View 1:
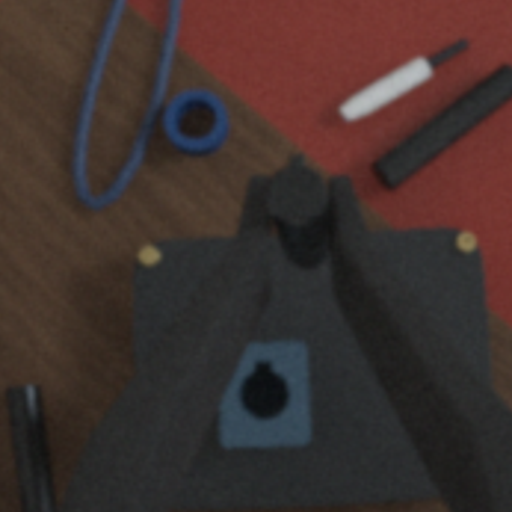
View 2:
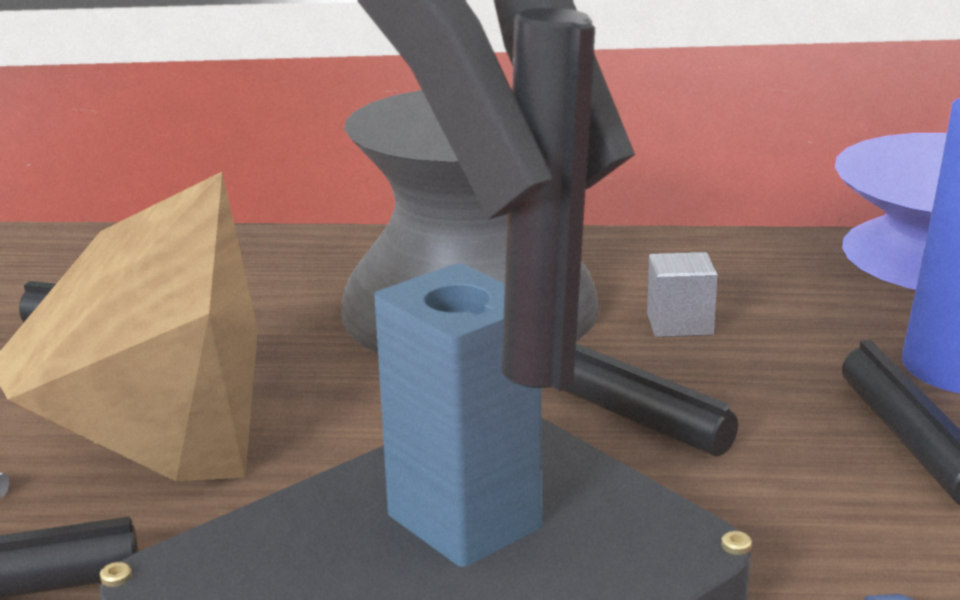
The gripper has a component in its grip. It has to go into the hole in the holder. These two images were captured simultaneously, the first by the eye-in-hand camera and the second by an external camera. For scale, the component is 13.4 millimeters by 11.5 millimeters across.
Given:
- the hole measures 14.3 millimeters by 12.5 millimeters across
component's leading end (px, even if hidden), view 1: (306, 246)
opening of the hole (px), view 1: (264, 394)
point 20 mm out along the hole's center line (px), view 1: (262, 395)
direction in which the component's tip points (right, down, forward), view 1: [0.06, 0.26, 0.96]
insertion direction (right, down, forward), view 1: [0.00, 0.26, 0.97]
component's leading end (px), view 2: (536, 373)
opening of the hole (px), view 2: (457, 297)
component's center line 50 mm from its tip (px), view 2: (550, 76)
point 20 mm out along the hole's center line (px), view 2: (453, 199)
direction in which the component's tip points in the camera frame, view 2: [-0.03, 0.92, 0.40]
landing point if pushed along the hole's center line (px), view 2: (536, 387)
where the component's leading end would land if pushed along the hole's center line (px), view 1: (306, 248)
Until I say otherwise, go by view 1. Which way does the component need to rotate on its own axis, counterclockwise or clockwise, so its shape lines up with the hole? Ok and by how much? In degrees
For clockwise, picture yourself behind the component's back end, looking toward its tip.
counterclockwise, 2°
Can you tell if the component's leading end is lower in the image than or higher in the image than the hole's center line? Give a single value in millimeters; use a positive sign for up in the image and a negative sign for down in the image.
36.4
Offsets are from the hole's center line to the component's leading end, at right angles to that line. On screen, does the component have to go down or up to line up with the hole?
Down
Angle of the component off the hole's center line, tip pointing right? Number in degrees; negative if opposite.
3
